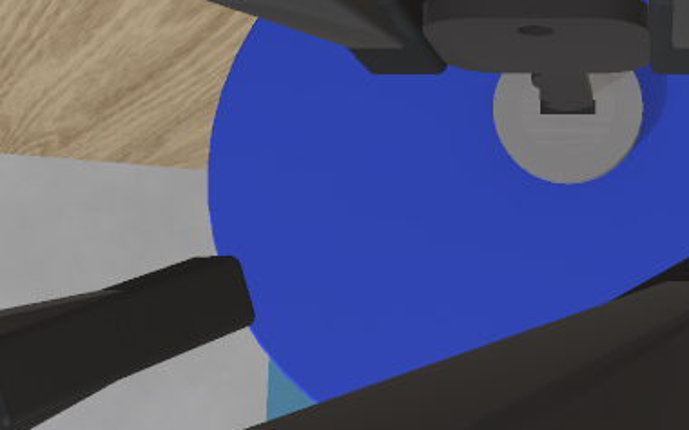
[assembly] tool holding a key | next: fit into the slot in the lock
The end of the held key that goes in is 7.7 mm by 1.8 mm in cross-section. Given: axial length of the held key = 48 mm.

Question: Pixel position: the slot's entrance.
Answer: (567, 107)

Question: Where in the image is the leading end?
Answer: (566, 104)

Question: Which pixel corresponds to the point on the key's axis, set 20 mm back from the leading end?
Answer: (555, 71)

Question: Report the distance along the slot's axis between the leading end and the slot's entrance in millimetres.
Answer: Can't tell exactly when looking along the axis: probably 0 to 8 mm. A side view would help.

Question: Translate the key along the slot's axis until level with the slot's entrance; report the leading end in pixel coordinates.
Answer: (568, 107)

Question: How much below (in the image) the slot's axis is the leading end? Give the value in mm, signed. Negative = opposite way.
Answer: 0.0

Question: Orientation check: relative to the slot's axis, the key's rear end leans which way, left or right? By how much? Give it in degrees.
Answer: 0°

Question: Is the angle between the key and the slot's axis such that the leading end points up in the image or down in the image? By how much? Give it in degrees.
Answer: 0°

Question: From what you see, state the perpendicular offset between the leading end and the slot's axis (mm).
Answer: 0.0
